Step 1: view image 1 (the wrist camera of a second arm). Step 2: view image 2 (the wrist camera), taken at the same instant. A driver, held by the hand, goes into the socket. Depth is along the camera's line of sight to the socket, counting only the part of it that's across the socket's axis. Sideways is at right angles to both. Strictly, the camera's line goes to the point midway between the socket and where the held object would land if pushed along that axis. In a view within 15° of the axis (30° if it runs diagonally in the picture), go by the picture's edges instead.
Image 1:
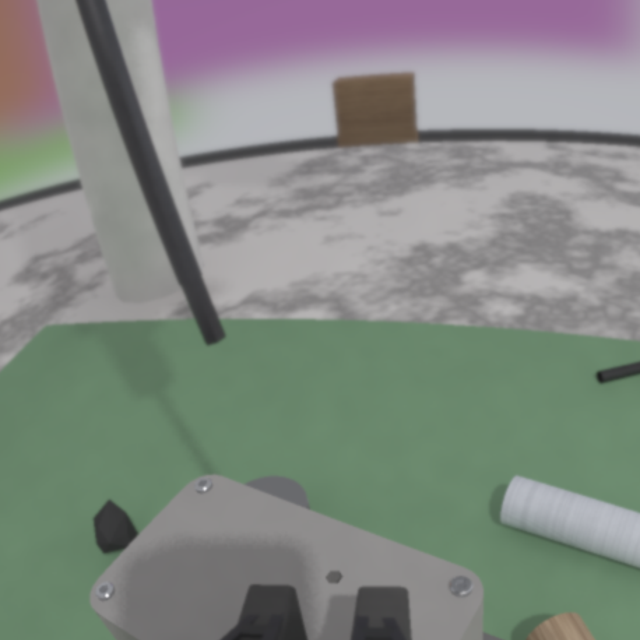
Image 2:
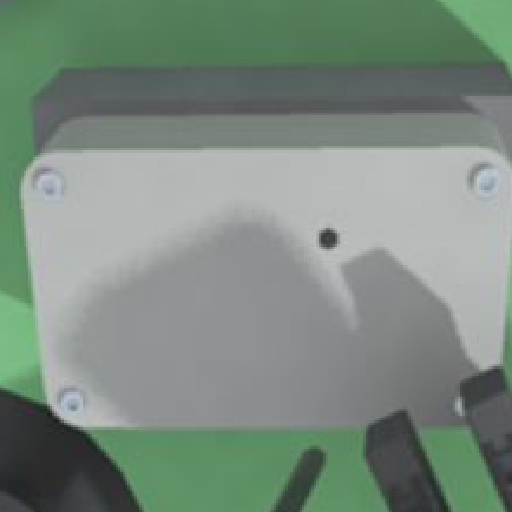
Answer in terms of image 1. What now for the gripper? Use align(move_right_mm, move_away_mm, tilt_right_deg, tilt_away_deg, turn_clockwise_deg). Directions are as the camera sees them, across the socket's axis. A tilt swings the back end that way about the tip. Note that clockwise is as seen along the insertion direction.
align(9.0, 7.2, 7, -8, -1)
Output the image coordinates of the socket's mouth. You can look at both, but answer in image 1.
(334, 577)
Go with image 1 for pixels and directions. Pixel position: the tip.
(215, 340)
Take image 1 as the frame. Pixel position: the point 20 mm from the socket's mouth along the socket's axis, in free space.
(318, 516)
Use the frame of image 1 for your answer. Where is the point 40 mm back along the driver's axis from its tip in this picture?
(116, 80)
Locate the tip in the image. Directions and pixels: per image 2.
(314, 457)
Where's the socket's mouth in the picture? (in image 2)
(328, 239)
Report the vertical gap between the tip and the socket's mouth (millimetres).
68.6 mm
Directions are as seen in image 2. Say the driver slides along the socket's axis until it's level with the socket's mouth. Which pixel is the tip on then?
(323, 303)
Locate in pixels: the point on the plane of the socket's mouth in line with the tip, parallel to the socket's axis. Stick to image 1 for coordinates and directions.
(303, 613)
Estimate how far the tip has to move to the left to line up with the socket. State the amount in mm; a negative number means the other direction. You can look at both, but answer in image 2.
-0.2
